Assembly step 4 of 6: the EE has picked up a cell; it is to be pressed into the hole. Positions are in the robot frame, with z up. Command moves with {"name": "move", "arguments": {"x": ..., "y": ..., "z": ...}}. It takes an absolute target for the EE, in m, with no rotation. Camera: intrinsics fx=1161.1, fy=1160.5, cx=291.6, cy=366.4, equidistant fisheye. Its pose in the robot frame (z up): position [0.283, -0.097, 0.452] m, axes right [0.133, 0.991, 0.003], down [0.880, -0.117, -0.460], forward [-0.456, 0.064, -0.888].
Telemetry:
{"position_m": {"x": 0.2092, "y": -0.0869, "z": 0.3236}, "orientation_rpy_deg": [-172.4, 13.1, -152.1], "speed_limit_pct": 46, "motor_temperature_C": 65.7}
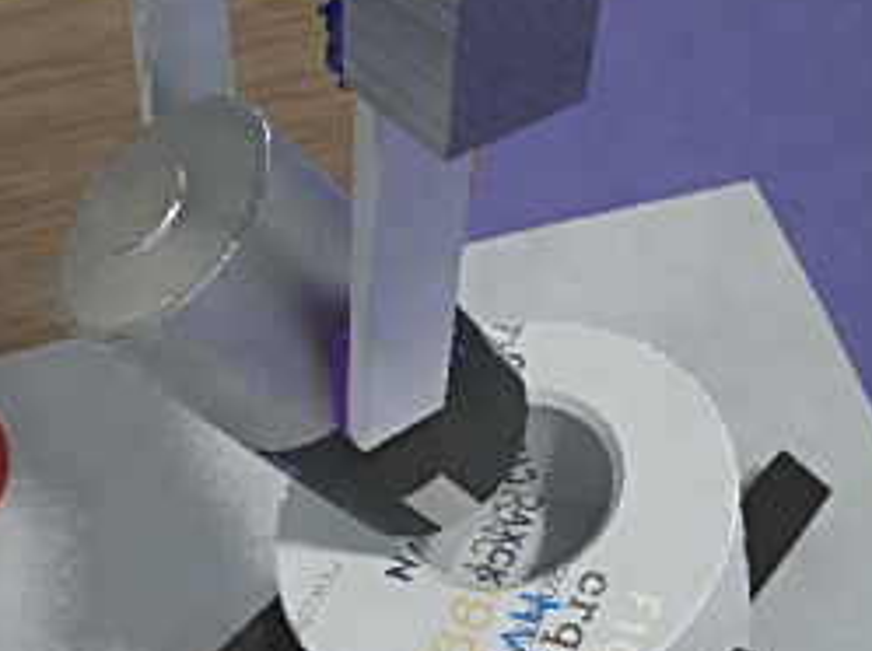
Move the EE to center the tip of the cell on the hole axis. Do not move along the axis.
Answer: {"name": "move", "arguments": {"x": 0.2105, "y": -0.0798, "z": 0.3266}}
